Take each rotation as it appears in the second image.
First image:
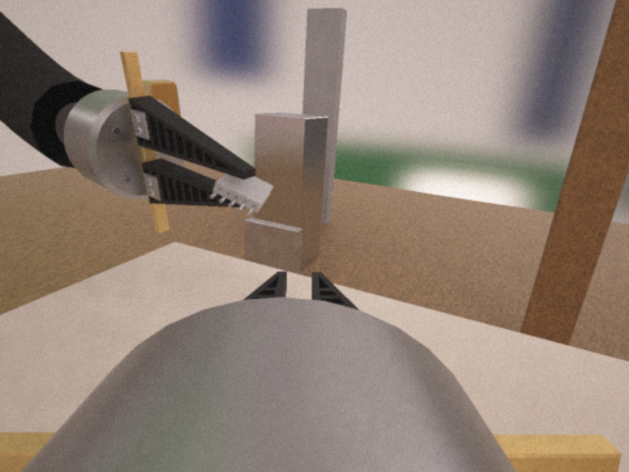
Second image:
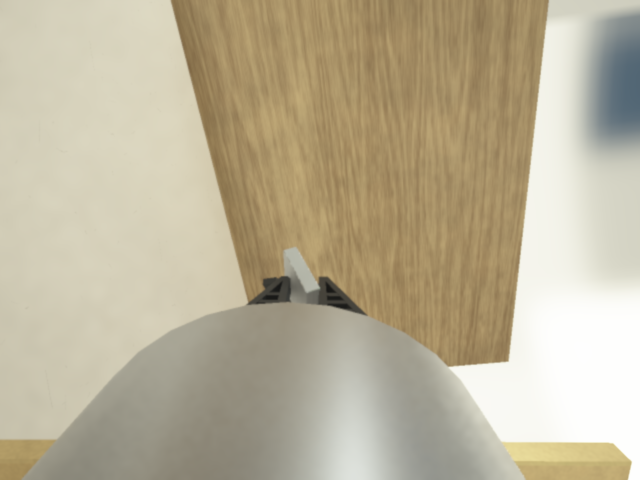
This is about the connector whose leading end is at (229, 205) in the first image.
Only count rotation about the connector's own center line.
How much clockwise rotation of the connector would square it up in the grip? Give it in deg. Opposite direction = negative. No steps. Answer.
24

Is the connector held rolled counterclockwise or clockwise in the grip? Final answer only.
Counterclockwise

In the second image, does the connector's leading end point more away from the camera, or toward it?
Away

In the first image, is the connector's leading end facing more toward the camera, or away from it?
Toward
